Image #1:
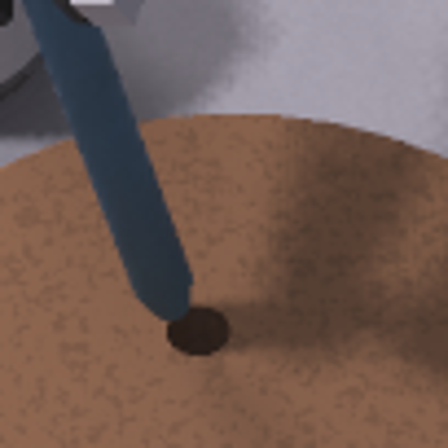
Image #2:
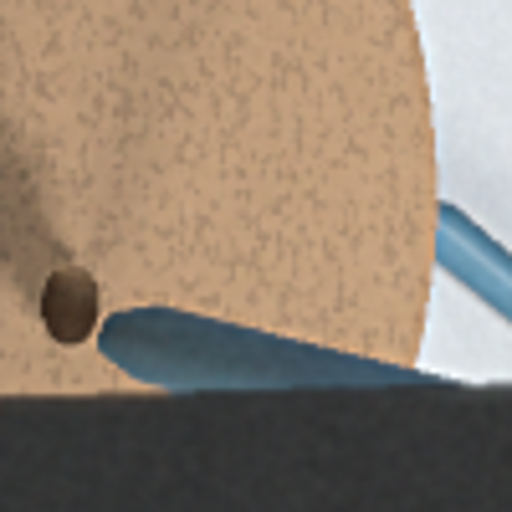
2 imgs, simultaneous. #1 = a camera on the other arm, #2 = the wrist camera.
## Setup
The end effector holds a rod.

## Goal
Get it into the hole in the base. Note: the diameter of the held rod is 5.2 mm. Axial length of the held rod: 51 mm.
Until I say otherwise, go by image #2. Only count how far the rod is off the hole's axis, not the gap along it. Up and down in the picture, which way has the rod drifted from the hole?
Down
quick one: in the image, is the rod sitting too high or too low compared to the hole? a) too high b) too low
b
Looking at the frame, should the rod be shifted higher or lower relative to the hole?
Higher
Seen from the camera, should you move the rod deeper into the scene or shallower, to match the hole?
Shallower
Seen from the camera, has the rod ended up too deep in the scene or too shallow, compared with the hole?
Too deep
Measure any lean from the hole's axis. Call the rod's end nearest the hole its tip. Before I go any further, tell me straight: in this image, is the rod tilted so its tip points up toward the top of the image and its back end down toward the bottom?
Yes
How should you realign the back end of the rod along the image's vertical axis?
Tilt it up
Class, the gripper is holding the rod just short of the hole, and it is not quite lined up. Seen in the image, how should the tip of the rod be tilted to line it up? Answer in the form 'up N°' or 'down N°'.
down 13°
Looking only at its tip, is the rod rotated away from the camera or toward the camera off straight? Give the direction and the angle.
Toward the camera, 6°
